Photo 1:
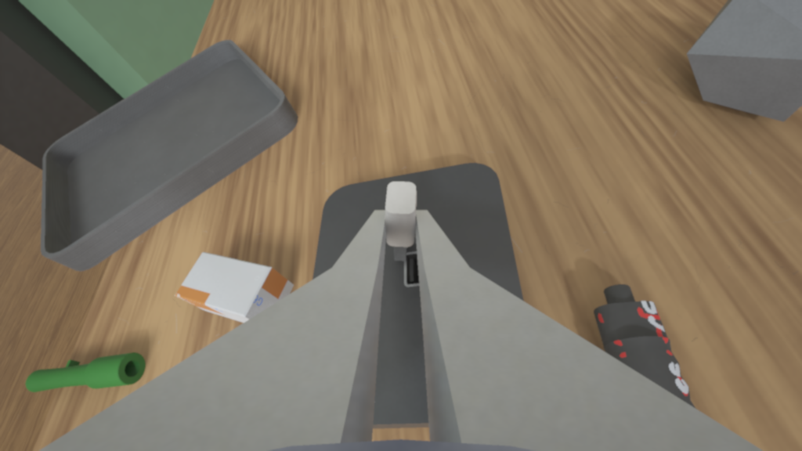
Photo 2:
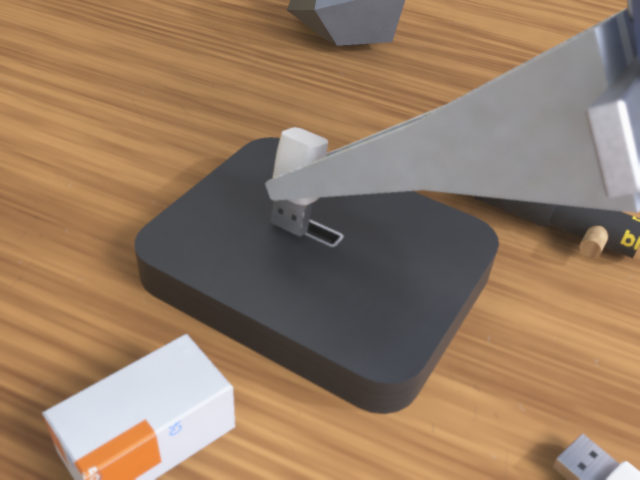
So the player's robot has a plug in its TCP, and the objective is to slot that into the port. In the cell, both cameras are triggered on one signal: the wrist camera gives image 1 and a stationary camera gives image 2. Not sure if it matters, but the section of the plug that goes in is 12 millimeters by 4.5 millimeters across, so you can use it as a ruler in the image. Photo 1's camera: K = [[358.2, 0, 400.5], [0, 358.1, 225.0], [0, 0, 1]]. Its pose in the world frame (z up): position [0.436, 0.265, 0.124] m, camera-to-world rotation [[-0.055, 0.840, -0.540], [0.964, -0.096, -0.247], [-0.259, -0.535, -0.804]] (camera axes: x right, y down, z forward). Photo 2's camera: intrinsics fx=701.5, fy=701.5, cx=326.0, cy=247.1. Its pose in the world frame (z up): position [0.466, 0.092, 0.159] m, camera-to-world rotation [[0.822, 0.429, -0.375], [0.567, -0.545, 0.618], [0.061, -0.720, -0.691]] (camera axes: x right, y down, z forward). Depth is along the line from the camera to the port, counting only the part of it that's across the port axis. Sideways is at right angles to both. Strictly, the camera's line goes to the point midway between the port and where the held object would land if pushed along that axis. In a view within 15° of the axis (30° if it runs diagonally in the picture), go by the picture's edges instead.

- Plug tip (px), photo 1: (401, 247)
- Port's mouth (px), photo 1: (413, 268)
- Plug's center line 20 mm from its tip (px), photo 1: (401, 218)
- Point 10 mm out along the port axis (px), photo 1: (406, 256)
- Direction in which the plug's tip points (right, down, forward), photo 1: [0.00, 0.56, 0.83]
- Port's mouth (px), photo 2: (320, 232)
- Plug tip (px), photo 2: (288, 227)
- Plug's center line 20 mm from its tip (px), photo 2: (298, 172)
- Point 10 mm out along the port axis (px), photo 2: (322, 209)
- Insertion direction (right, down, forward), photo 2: [-0.06, 0.72, 0.69]
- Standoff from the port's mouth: 0.8 mm
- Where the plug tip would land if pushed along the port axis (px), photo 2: (288, 229)
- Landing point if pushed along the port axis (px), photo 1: (401, 248)

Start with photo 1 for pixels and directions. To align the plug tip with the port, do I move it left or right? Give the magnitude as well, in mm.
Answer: 0.4 mm right

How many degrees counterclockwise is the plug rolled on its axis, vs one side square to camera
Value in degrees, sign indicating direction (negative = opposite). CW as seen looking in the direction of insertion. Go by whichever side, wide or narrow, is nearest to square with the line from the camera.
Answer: -3

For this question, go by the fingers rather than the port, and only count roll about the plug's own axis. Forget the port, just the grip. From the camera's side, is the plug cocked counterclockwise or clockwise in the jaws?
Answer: clockwise

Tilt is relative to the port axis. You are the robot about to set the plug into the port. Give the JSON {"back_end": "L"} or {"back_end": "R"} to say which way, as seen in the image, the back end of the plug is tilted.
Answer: {"back_end": "R"}

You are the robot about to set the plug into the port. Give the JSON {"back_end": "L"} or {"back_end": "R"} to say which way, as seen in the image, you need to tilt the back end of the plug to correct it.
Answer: {"back_end": "L"}

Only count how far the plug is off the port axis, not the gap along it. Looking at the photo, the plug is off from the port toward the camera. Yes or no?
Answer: No

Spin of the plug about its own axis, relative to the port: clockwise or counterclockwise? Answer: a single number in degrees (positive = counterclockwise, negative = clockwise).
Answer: -3

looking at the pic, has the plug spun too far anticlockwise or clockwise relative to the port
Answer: clockwise

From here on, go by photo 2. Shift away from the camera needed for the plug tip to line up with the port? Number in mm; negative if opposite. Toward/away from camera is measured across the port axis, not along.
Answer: -0.8

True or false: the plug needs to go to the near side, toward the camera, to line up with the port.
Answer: True
